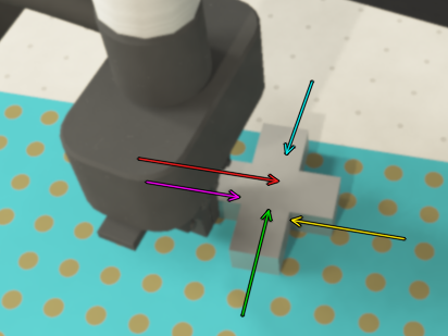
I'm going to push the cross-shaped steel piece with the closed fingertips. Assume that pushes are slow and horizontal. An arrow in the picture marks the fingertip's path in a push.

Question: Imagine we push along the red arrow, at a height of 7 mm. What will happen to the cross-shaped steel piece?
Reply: It slides, and turns clockwise by about 20° (seen from above).
